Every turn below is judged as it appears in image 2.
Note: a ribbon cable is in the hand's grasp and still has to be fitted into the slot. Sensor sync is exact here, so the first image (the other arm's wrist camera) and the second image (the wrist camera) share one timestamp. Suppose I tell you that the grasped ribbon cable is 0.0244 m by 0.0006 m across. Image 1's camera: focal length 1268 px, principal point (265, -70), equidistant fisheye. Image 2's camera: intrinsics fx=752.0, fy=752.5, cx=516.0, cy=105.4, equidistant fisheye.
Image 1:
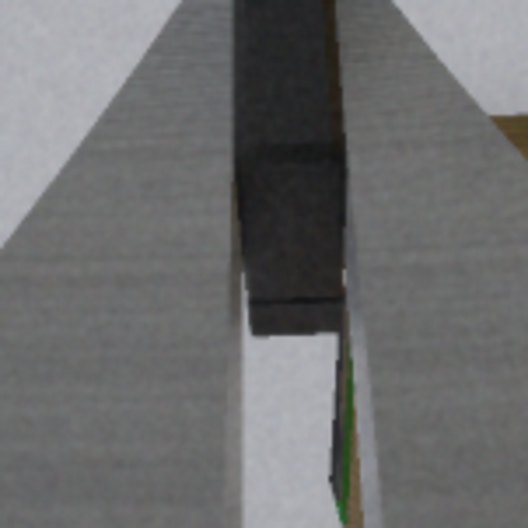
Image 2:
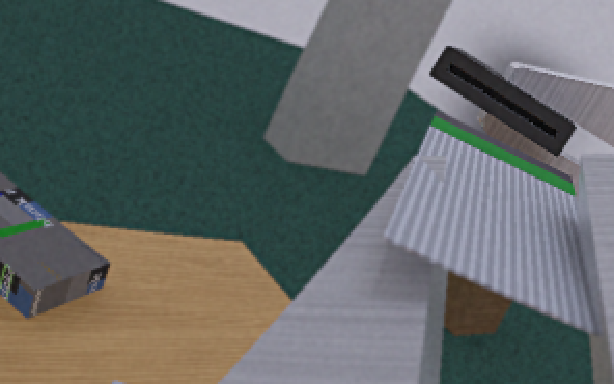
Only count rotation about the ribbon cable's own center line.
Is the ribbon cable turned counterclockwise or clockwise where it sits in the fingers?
Clockwise
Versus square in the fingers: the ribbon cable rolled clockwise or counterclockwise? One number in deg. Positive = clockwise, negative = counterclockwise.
28
